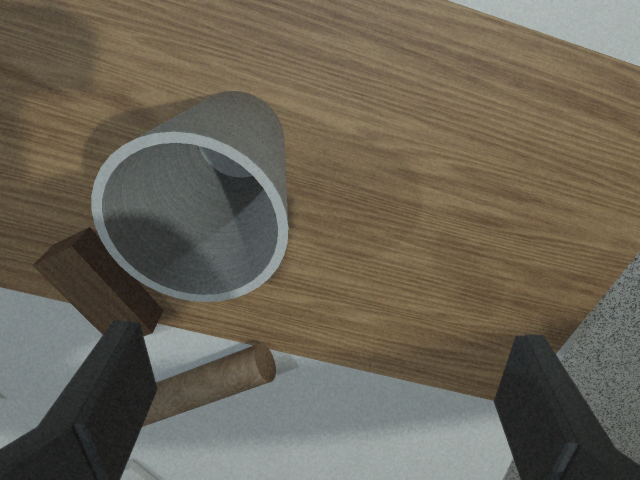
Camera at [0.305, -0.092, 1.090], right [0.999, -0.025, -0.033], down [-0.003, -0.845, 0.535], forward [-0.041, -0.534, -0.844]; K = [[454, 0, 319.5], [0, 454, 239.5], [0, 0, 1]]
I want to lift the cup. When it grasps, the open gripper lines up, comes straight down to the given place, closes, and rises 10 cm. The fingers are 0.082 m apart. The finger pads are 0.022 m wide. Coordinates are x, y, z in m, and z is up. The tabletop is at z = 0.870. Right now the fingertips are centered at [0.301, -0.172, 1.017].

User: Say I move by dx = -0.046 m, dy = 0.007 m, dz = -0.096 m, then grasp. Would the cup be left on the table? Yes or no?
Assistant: No

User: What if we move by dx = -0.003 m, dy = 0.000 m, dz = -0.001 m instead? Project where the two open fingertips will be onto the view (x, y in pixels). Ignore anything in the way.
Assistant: [139, 352] and [488, 365]

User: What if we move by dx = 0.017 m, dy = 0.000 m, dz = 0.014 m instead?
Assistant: [208, 408] and [610, 423]

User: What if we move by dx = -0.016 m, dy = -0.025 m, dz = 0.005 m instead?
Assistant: [106, 440] and [427, 452]
